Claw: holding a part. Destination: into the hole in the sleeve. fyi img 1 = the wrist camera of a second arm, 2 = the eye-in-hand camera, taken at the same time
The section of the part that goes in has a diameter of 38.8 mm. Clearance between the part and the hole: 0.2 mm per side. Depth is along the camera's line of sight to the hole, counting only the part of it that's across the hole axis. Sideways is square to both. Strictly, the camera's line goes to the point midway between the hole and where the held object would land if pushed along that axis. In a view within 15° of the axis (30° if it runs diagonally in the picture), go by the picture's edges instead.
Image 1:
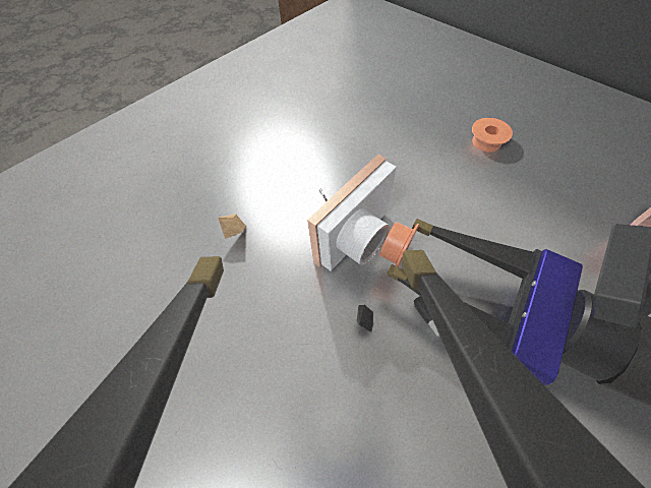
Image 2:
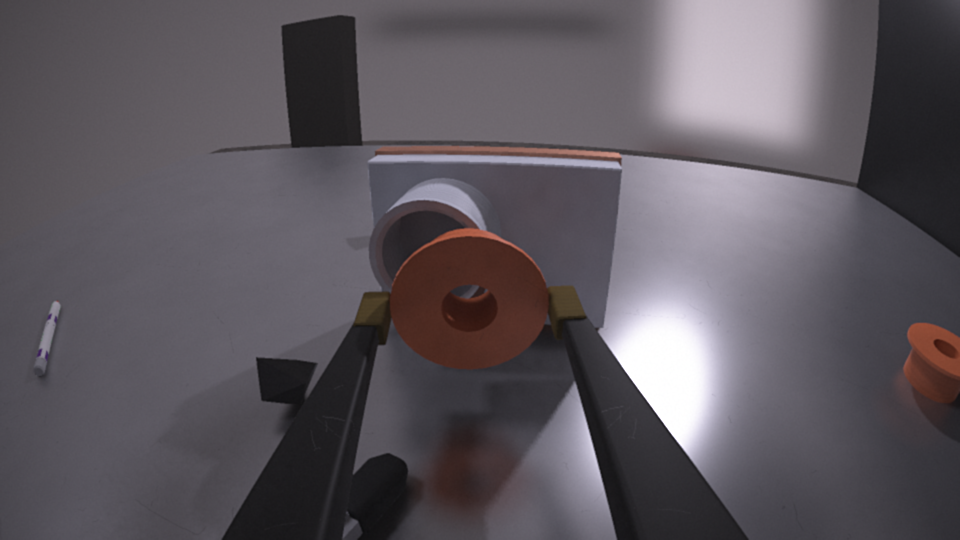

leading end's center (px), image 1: (388,239)
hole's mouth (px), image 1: (374,245)
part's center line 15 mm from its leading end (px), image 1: (401,245)
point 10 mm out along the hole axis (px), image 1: (382,250)
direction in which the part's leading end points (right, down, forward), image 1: [-0.86, -0.44, 0.26]
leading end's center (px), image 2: (468,276)
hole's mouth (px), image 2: (428,261)
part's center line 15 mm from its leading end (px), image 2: (469,299)
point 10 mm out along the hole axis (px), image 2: (421,272)
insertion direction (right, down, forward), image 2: [0.14, -0.45, 0.88]
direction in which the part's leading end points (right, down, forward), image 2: [-0.05, -0.50, 0.87]
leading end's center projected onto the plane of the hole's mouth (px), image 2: (470,270)
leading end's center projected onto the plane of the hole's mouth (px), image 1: (384,236)
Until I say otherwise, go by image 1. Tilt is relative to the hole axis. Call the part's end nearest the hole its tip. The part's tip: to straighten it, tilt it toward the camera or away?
Away, by 7.6°.
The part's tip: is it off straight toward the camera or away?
Toward, by 7.6°.
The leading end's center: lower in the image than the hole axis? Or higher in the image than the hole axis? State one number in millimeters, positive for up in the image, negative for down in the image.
12.6
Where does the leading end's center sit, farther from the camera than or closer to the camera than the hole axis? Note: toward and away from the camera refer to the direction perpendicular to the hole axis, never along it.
farther
